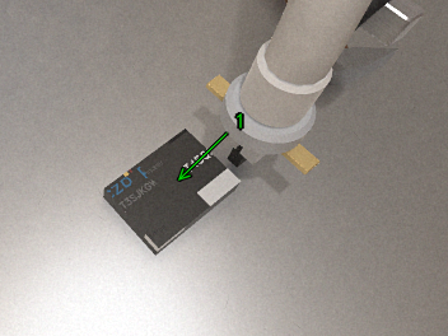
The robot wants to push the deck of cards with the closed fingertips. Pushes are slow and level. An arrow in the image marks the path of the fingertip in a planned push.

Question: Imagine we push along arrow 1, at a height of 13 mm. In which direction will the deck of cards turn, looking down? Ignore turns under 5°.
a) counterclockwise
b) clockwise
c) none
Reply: c
